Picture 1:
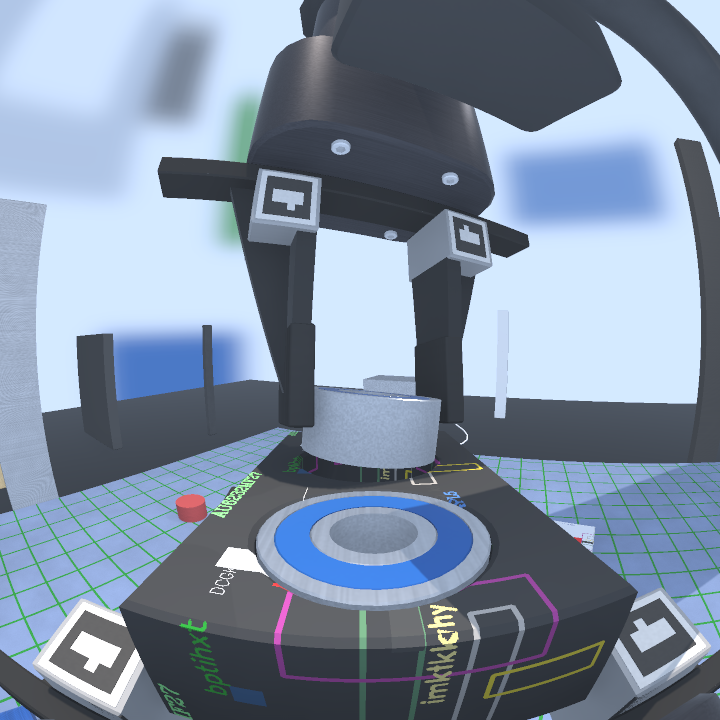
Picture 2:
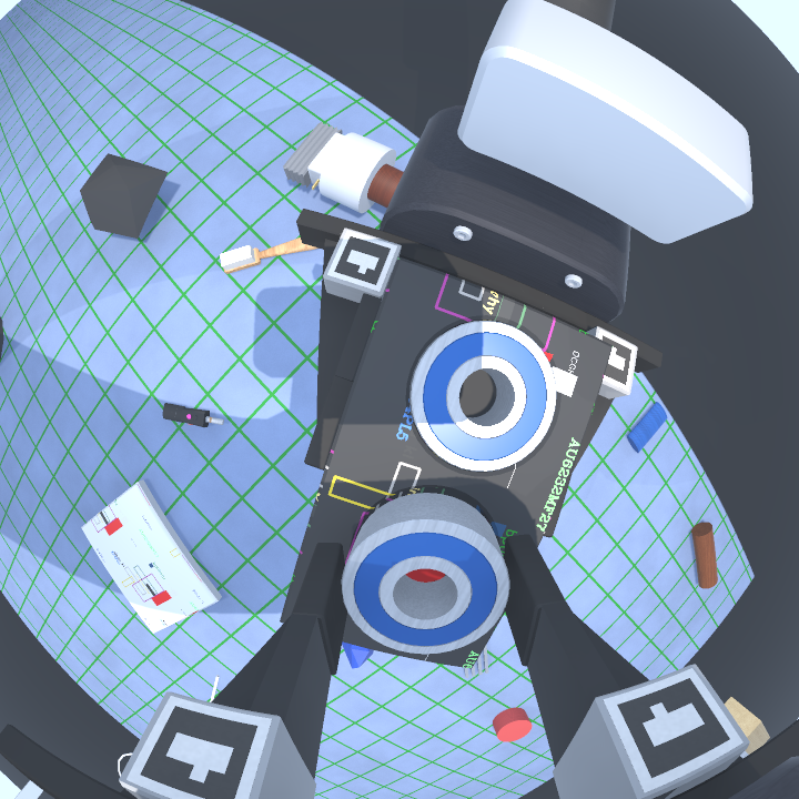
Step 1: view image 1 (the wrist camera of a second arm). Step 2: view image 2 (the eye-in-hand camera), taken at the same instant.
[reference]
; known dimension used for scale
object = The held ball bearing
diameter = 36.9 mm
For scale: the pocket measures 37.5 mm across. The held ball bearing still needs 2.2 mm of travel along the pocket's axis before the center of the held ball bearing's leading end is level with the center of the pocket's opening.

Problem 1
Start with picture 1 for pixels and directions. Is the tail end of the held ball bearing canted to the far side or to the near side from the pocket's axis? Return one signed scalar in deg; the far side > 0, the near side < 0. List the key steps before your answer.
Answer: If it were straight, the held ball bearing would be seen about 75° from end-on
It's seen about 78° from end-on
Its tail end leans 78 - 75 = 3° to the far side, so its leading end points to the near side
Final answer: 3
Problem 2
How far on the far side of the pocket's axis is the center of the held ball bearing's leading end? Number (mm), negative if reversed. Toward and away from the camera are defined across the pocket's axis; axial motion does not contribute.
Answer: 0.1
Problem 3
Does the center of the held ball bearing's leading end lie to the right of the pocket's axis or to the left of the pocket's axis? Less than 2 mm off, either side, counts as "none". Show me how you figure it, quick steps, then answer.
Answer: Leading end at [368, 450], pocket at [367, 458]
Gap along the axis ≈ 2.2 mm
Pushed straight in, it lands at [368, 458]
Its miss has a component of 0.5 px right
Scale that way ≈ 3.6 px/mm
Offset = 0.5 / 3.6 = 0.1 mm
Final answer: none
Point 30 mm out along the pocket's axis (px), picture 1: [368, 350]
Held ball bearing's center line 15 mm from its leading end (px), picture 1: [373, 397]
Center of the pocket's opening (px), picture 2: [426, 555]
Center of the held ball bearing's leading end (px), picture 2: [426, 559]
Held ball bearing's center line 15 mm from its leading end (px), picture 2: [425, 592]
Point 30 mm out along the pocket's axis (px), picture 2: [440, 626]
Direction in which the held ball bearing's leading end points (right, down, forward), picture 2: [0.07, -0.10, 0.99]
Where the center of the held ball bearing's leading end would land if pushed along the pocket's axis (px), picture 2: [425, 555]
